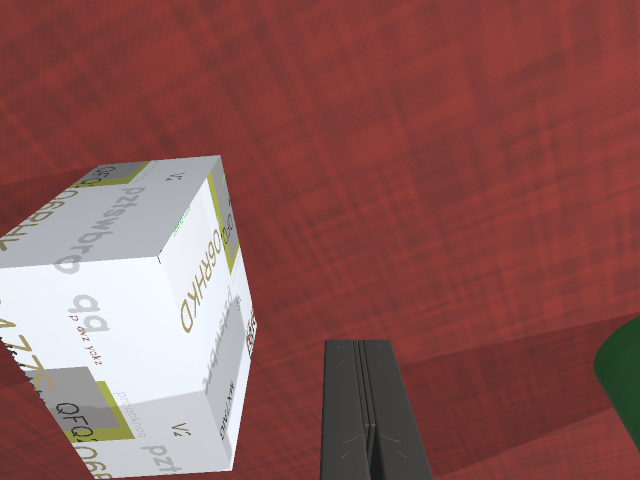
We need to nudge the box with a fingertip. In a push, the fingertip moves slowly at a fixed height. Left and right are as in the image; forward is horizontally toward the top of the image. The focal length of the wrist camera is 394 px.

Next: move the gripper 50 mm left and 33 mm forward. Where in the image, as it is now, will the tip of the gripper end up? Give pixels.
(98, 240)

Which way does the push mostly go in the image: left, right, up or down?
left

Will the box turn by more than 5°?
Yes

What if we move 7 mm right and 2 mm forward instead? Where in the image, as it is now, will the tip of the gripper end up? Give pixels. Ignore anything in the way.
(386, 355)
